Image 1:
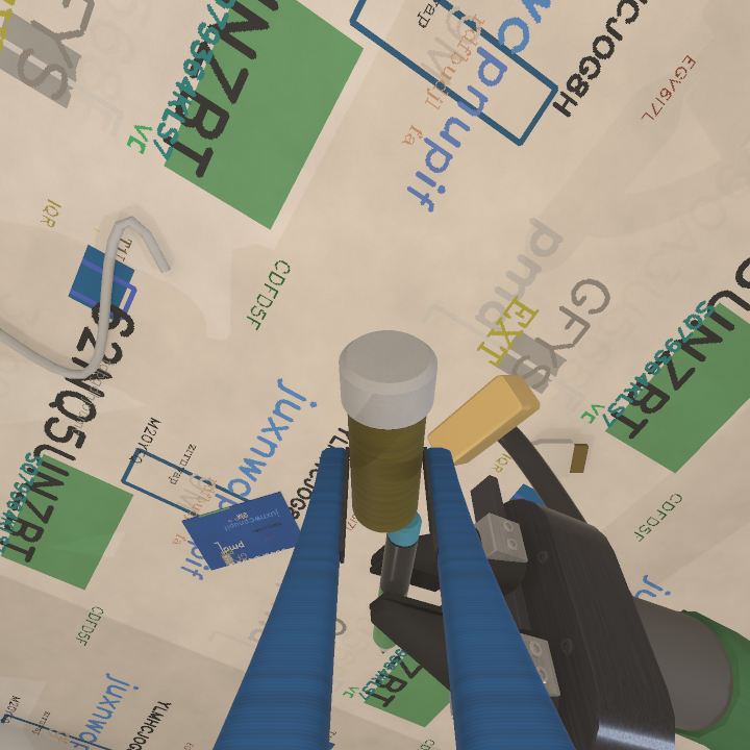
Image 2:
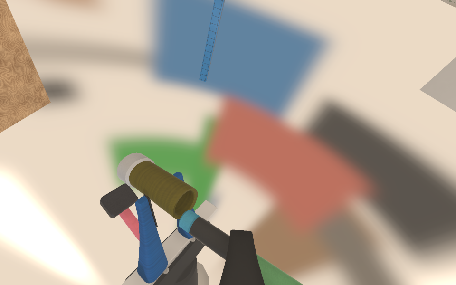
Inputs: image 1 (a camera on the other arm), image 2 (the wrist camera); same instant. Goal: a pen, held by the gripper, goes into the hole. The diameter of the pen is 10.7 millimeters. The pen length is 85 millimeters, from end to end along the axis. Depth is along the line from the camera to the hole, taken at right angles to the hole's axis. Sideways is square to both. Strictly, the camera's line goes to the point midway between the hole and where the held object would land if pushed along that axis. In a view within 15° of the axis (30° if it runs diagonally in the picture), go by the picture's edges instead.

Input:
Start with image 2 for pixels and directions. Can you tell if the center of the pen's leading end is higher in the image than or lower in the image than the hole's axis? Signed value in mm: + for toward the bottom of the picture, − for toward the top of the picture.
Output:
7

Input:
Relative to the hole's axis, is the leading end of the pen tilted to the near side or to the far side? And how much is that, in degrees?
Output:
8 deg to the near side

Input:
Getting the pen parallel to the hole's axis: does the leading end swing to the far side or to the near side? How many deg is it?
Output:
8 deg to the far side

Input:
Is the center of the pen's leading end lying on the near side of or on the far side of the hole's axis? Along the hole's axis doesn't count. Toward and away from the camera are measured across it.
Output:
near side

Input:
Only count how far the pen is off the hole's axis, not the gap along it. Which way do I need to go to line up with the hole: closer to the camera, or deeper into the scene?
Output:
Deeper into the scene.
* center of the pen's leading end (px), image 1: [405, 517]
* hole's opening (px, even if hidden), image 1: [384, 503]
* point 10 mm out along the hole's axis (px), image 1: [384, 521]
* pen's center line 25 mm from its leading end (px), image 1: [397, 564]
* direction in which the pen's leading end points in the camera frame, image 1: [0.08, -0.82, -0.57]
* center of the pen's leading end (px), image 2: [183, 217]
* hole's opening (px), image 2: [186, 203]
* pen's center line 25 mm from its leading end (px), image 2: [219, 241]
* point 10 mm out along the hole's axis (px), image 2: [198, 211]
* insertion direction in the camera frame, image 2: [-0.82, -0.32, 0.47]
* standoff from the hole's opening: 5 mm
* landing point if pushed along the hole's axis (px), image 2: [178, 213]
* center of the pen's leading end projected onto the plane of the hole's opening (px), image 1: [406, 509]
